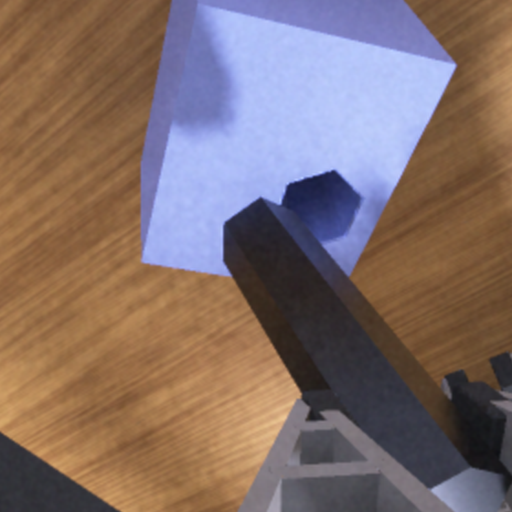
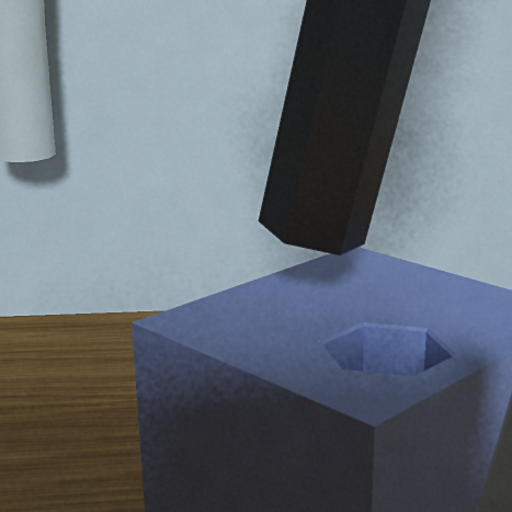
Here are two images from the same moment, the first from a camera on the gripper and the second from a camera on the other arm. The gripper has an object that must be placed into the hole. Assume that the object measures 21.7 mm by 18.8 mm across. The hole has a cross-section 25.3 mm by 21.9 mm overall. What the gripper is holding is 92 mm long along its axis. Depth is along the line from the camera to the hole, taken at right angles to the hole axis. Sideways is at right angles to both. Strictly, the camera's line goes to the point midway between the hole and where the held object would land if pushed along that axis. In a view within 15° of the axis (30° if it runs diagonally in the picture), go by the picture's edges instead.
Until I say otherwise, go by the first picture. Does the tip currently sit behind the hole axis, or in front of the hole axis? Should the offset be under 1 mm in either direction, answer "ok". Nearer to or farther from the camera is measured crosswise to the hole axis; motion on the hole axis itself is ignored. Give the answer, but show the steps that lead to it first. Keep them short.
The first picture: tip at [257, 236], hole at [317, 211]
The second picture: tip at [311, 232], hole at [386, 347]
Let g be the gap along the axis, d the offset away from the first picture's camera, and s the offset to the right in the first picture
s ≈ -16.7 mm
In the first picture it looks 0.1 mm out along the axis: 0.56 g + 0.83 d + 0.06 s = 0.1
In the second picture it looks 22.2 mm out along the axis: 0.91 g - 0.4 d - 0.03 s = 22.2
Solving: g = 18.8 mm, d = -11.4 mm
So: in front

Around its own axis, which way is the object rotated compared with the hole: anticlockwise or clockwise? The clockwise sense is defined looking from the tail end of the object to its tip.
anticlockwise

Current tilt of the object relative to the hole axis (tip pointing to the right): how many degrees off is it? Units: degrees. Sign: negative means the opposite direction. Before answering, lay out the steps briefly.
Tip at [257, 236]
50 mm back along its center line: [340, 353]
If it were straight, that would be at [287, 372]
The difference has a component of 55.6 px to the right
At about 4.96 px/mm, that's 55.6 / 4.96 = 11.2 mm
Its tail end leans asin(11.2 / 50) = 13° that way, so its tip points to the left
So: -13

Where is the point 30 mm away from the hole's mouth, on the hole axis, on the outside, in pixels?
[338, 275]

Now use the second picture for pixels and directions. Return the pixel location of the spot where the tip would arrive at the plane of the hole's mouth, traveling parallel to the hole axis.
[311, 319]

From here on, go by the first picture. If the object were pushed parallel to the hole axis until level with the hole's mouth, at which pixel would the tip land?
[249, 198]

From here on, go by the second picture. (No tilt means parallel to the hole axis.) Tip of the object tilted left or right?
Left

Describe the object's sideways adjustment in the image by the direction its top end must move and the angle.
Left, 13°
